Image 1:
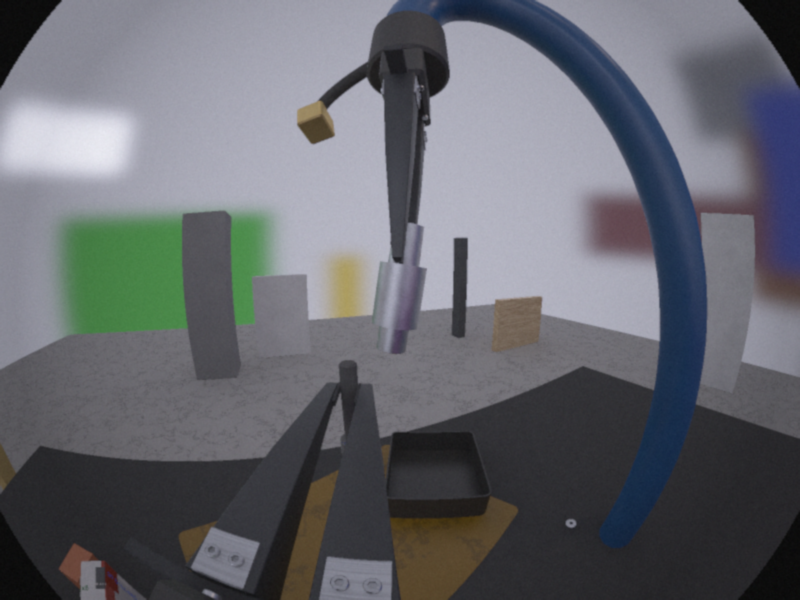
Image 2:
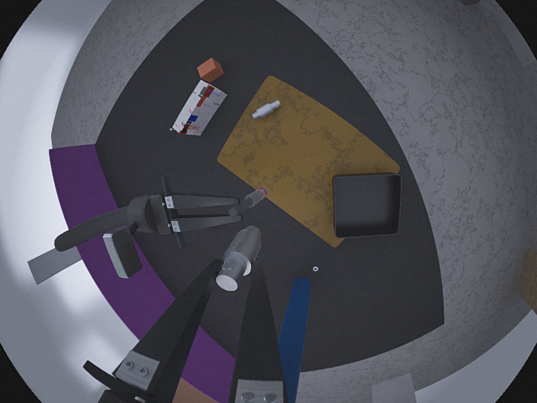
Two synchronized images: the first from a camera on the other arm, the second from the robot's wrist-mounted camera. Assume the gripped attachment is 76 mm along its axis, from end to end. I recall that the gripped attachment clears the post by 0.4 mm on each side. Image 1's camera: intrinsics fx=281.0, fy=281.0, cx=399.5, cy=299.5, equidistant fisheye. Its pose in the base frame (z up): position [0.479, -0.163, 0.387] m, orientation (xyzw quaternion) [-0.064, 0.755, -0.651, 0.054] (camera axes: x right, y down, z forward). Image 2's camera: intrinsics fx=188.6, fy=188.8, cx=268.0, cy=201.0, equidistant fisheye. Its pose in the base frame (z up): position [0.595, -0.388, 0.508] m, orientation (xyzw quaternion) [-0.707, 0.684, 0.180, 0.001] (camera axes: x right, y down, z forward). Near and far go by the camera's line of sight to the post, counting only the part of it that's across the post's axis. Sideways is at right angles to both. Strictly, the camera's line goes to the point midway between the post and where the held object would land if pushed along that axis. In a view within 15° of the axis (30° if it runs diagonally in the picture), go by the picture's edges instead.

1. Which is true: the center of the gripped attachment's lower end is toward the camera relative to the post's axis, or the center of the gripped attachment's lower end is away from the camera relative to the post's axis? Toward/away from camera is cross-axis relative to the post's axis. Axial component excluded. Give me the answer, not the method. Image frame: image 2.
toward

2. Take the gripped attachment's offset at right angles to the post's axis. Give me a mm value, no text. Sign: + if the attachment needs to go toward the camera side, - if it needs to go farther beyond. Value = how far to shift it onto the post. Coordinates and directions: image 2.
-2.9

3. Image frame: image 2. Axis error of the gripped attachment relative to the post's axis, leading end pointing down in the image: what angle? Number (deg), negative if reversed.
-8.0

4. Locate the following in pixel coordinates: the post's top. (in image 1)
(347, 362)

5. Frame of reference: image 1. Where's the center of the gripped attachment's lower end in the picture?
(391, 349)

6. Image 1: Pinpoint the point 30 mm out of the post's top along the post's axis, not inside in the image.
(345, 309)

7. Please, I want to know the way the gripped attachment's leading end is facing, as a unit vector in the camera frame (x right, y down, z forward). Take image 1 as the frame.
[-0.15, 0.98, 0.12]

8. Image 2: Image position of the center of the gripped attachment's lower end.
(252, 232)

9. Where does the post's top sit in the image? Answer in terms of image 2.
(232, 213)

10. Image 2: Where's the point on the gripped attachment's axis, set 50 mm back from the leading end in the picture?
(237, 262)

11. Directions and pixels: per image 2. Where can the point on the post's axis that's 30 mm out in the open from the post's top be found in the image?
(219, 222)

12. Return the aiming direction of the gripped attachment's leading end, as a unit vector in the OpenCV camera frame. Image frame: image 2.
[0.20, -0.38, 0.90]

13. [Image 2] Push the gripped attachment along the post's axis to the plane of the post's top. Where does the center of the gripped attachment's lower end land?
(253, 232)

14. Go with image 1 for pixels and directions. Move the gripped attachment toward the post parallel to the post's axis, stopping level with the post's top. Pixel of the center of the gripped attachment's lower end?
(391, 351)
